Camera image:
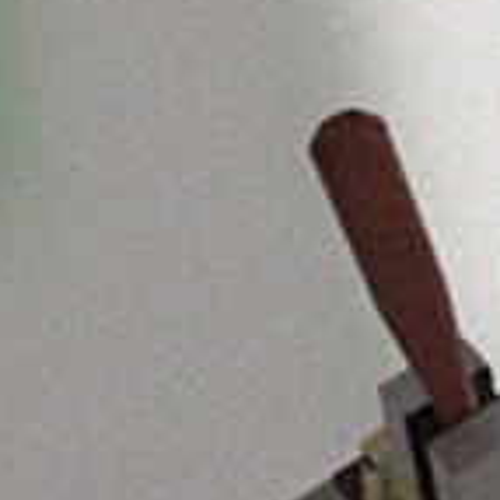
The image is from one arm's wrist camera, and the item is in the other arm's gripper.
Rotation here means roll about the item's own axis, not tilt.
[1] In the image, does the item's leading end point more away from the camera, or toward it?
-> toward
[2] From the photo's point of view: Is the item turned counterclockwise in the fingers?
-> no
